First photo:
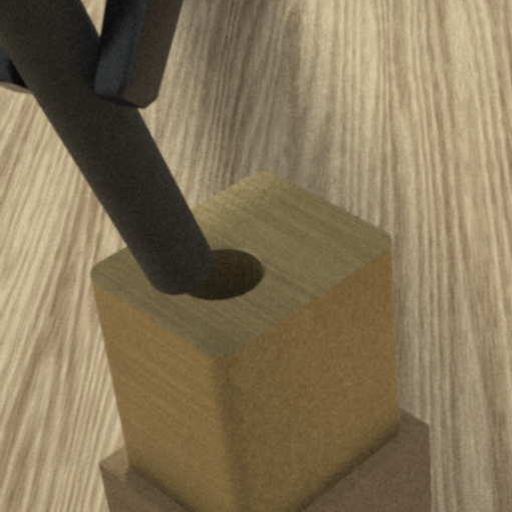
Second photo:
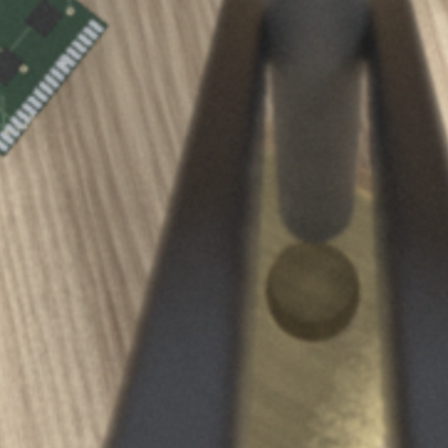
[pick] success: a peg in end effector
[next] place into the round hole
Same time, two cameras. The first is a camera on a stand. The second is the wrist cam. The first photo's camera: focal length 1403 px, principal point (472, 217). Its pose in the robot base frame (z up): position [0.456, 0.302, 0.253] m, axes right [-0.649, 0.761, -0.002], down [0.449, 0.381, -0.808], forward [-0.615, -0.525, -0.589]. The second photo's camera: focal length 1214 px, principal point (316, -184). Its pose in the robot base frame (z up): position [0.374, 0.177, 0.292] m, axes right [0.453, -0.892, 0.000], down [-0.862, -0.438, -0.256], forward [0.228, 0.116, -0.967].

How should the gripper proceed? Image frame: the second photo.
Tilt the peg's back end 24 deg toward the bottom of the picture, pivoting on its tip. Move the peg 10.6 mm toward the bottom of the picture. Then slide it straight in.
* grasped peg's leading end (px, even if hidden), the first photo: (182, 268)
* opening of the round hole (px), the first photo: (220, 271)
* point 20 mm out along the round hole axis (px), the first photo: (205, 158)
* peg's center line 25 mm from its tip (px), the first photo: (126, 171)
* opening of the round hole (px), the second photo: (312, 291)
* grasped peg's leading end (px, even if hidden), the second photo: (316, 209)
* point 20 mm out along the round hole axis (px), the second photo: (312, 313)
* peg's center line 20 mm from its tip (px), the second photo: (316, 142)
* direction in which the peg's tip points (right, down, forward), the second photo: [0.00, 0.62, 0.78]
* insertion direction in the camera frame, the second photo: [0.00, 0.26, 0.97]
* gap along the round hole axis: 8.6 mm
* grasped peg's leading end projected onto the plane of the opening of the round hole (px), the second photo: (316, 205)
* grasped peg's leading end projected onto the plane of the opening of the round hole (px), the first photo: (189, 316)
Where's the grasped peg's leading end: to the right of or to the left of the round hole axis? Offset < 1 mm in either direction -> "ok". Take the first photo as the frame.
left
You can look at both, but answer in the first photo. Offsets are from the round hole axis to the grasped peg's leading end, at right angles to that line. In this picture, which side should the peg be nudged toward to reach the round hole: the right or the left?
It should be nudged toward the right.
